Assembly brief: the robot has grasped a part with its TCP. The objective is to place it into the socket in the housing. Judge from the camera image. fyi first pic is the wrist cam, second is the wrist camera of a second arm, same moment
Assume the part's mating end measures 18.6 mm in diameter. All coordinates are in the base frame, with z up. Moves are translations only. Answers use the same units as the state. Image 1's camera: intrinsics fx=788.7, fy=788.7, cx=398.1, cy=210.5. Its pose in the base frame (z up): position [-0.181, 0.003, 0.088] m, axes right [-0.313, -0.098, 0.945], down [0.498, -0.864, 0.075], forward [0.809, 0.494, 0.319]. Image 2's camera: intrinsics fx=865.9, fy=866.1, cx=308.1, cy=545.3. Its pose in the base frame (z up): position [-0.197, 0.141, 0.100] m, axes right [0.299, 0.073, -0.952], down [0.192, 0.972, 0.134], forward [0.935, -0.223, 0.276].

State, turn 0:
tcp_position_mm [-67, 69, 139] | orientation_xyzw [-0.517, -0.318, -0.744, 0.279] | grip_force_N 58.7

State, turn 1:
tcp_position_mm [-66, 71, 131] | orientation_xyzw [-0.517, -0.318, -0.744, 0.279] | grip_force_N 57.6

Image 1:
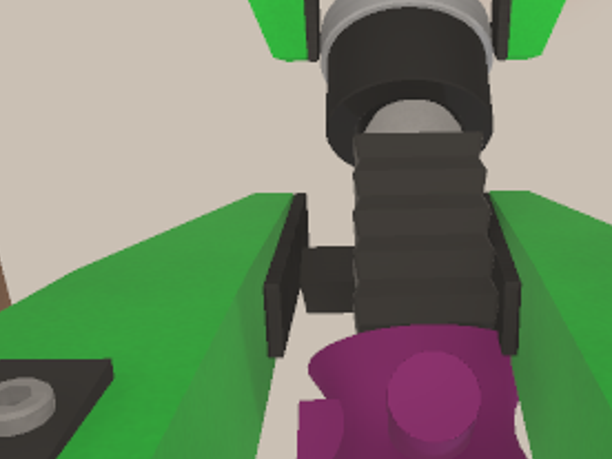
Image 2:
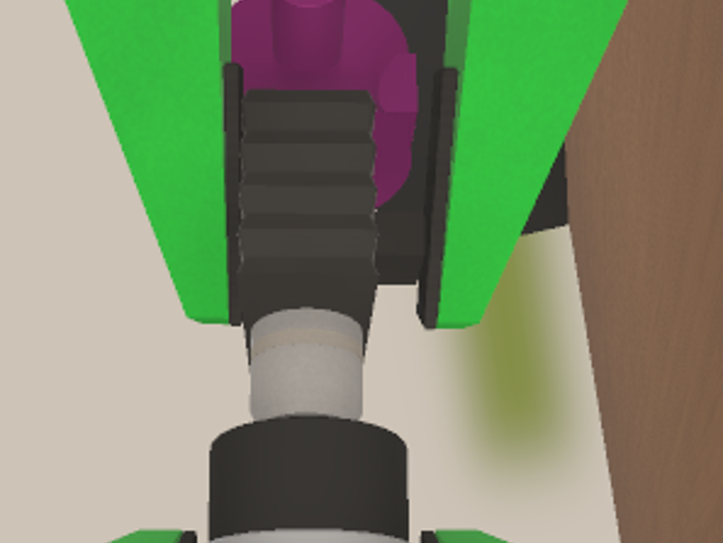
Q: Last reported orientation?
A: [-0.517, -0.318, -0.744, 0.279]

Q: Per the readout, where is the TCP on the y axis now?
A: 71

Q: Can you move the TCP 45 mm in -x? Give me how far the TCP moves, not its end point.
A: [-45, 0, 0]

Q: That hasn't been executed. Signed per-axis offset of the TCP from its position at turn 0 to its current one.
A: [1, 2, -8]
